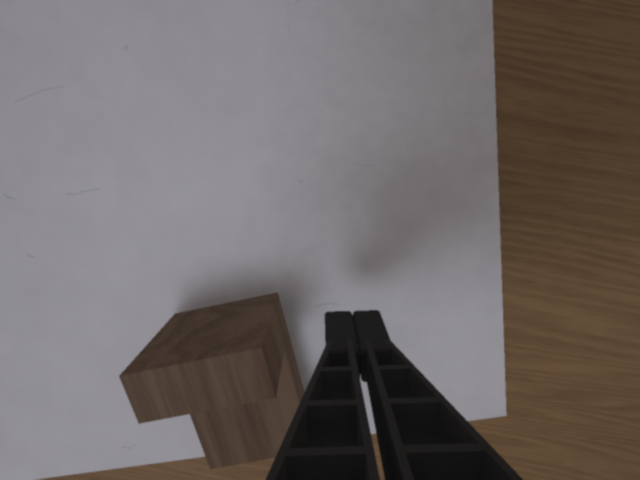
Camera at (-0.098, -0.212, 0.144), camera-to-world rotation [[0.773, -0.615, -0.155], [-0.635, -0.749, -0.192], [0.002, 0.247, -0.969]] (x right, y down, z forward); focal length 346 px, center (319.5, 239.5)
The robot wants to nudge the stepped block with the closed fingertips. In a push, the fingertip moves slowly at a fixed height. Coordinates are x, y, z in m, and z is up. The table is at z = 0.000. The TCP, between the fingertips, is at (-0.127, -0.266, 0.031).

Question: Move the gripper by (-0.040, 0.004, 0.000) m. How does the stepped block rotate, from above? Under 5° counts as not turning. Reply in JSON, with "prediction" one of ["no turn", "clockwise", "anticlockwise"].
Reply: {"prediction": "no turn"}

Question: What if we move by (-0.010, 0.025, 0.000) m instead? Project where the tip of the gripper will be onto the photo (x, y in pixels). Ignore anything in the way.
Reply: (285, 290)
